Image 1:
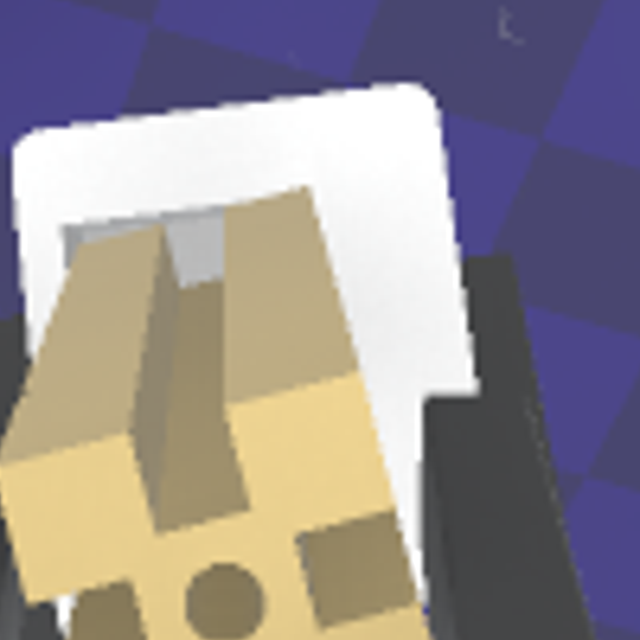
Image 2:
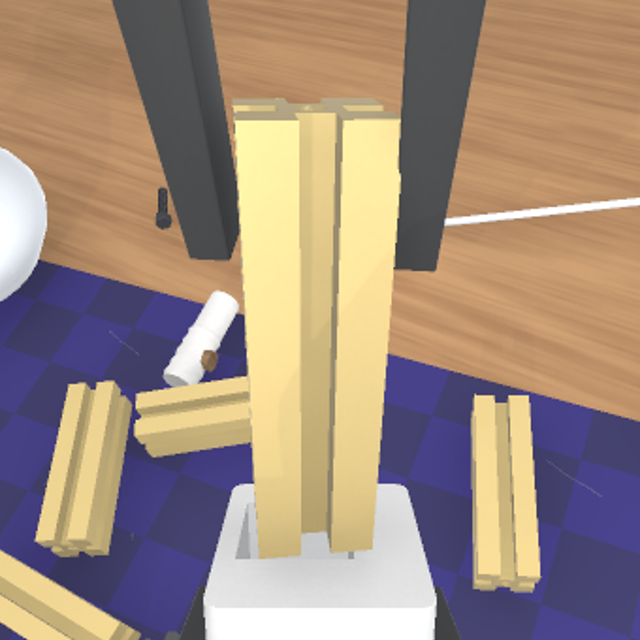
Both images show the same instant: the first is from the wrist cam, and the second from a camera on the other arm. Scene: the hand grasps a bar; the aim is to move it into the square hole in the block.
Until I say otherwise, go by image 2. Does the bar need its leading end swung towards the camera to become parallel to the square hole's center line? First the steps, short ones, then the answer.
If it were straight, the bar would be seen about 61° from end-on
It's seen about 49° from end-on
Its tail end leans 61 - 49 = 12° towards the camera, so its leading end points away from the camera
Final answer: Yes

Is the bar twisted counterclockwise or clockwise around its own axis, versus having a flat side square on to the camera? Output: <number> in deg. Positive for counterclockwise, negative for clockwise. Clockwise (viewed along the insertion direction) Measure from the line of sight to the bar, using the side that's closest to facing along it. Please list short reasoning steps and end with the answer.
Across its leading end, its midline runs from (256, 520) to (362, 512)
Square to the camera, that would run from (256, 516) to (362, 516)
So it's rolled about 7° counterclockwise
Final answer: 7

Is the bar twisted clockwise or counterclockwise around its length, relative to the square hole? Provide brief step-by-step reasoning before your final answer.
Across its leading end, its midline runs from (256, 520) to (362, 512)
Matched to the square hole, that would run from (256, 516) to (362, 517)
So it's rolled about 7° counterclockwise
Final answer: Counterclockwise

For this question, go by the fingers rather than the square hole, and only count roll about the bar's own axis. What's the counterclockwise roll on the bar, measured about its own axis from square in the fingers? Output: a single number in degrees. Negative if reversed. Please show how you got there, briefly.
Across its leading end, its midline runs from (256, 520) to (362, 512)
Square in the fingers, that would run from (257, 511) to (362, 522)
So it's rolled about 15° counterclockwise
Final answer: 15
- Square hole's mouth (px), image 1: (195, 332)
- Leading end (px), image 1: (223, 330)
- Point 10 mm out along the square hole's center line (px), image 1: (189, 333)
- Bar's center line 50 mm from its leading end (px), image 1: (224, 499)
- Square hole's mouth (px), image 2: (296, 528)
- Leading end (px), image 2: (309, 516)
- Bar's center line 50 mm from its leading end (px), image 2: (310, 255)
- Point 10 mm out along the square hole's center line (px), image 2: (296, 480)
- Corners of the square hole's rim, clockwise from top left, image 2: (247, 502), (349, 502), (354, 558), (235, 558)
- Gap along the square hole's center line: 2.5 mm
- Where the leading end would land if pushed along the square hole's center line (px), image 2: (309, 528)
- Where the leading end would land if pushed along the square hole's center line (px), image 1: (224, 330)
